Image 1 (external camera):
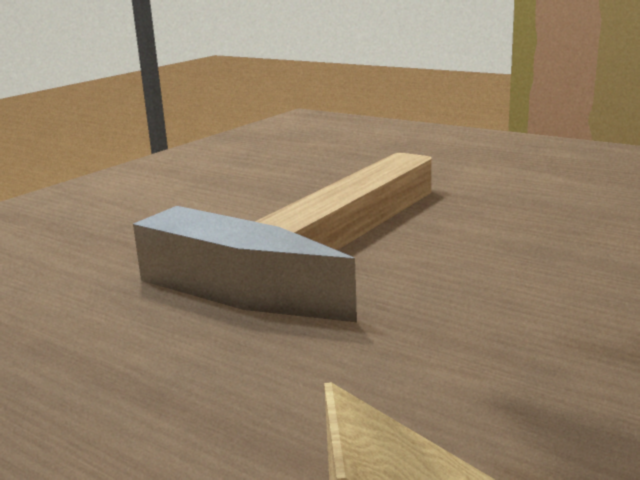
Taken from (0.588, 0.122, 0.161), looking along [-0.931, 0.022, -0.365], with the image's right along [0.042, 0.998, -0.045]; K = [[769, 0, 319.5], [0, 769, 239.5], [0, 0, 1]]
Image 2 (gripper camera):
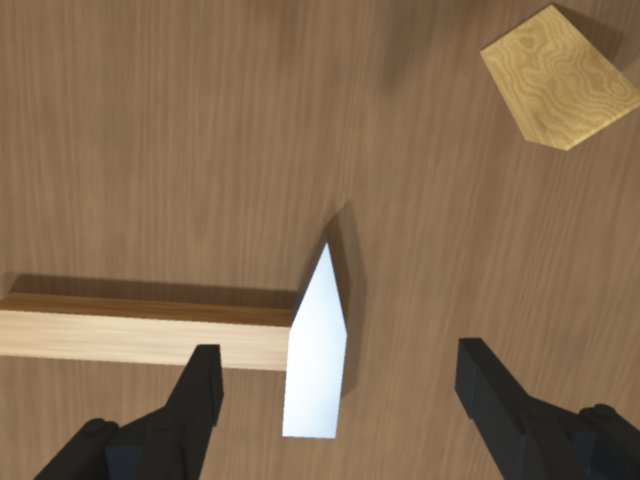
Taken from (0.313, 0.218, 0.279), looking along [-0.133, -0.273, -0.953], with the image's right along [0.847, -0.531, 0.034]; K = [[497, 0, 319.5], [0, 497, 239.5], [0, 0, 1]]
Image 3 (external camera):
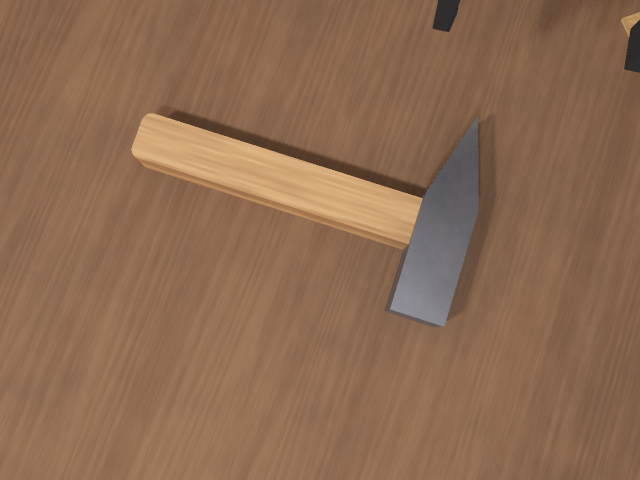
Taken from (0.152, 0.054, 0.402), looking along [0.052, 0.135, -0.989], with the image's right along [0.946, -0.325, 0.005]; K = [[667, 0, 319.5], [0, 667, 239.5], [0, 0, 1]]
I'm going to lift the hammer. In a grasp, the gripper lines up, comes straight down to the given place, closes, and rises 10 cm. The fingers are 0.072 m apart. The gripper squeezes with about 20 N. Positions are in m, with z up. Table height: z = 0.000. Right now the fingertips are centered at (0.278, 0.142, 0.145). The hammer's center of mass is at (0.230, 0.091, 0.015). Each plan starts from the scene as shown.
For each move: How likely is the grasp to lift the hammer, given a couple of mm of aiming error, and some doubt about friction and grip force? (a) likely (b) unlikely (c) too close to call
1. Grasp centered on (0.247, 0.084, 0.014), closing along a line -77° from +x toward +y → c
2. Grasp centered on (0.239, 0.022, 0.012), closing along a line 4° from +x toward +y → b
